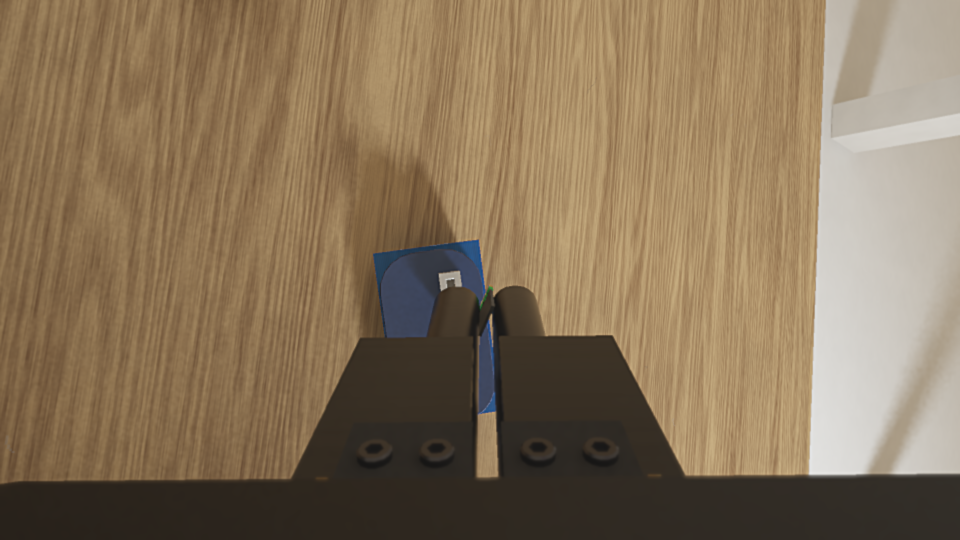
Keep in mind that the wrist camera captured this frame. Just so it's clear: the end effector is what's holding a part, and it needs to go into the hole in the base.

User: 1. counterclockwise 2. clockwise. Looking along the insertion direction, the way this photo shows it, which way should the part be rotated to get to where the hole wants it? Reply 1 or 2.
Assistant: 1
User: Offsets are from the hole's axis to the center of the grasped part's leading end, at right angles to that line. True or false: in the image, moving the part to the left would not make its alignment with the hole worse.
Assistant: True
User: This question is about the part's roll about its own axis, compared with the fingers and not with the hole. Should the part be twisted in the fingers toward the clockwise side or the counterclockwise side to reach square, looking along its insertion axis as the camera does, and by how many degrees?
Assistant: the counterclockwise side, 24 degrees
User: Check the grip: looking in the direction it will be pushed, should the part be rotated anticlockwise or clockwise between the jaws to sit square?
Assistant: It should be rotated anticlockwise between the jaws.
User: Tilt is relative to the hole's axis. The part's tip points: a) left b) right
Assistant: b
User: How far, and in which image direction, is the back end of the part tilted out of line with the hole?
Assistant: 5° to the left
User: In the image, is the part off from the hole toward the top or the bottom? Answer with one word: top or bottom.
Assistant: top
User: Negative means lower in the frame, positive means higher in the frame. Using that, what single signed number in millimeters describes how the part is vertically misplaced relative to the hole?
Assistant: +1 mm
